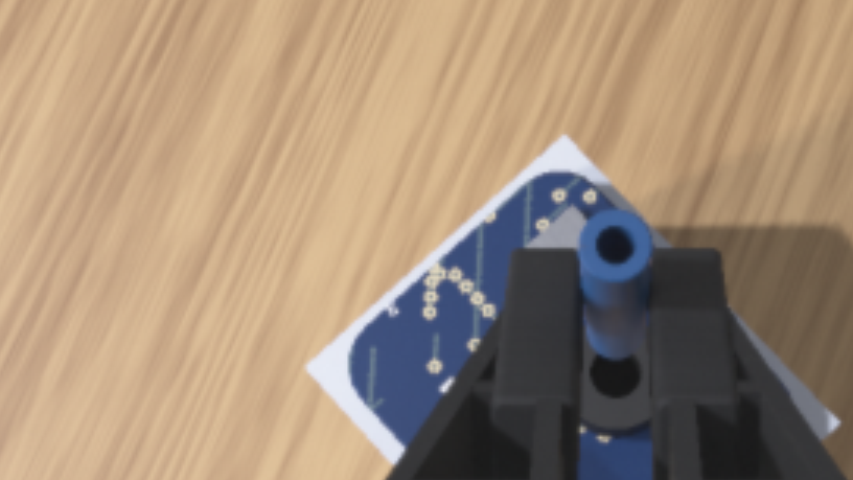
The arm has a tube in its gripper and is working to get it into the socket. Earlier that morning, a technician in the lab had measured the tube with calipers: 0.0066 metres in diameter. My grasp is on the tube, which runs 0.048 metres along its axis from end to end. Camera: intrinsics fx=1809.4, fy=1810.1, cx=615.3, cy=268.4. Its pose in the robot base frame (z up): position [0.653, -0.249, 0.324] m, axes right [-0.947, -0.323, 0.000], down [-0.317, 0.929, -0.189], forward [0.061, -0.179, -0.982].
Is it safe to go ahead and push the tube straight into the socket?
Yes. It's lined up and straight, so slide it straight in.
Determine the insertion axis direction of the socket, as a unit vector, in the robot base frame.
[0.00, 0.00, -1.00]
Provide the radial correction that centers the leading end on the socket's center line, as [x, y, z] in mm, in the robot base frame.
[0.0, 0.0, 0.0]
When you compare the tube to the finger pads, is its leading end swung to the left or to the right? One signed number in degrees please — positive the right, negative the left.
0
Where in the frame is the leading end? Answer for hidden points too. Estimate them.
(615,330)
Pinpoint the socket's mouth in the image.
(615,372)
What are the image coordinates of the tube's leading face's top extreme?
(615,301)
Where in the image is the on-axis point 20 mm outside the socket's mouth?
(615,350)
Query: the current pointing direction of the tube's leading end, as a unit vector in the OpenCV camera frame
[0.00, 0.19, 0.98]
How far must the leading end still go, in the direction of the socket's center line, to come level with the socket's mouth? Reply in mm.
Unclear when looking along the axis: roughly 31 to 56 mm. A look from the side would help.
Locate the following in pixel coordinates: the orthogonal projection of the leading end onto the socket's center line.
(615,330)
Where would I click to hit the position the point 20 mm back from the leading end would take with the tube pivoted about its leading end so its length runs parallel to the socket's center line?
(615,299)
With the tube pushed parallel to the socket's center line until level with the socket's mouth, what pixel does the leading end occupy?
(615,372)
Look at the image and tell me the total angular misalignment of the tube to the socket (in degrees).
0°
